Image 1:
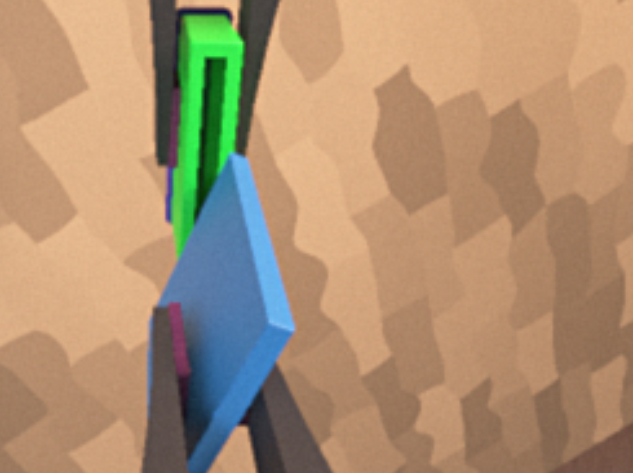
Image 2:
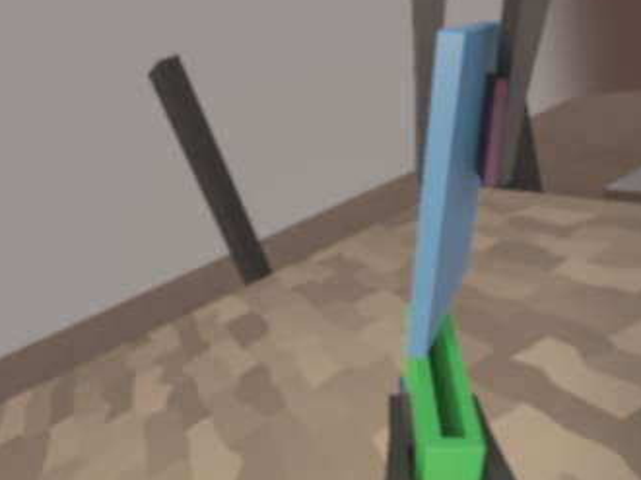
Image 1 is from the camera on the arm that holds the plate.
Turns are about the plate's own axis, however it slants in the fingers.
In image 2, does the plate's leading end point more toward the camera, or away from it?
away
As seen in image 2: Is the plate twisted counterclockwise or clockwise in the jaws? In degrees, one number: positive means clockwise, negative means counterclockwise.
20
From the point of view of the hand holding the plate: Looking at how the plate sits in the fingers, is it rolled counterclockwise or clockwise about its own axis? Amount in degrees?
clockwise, 20°
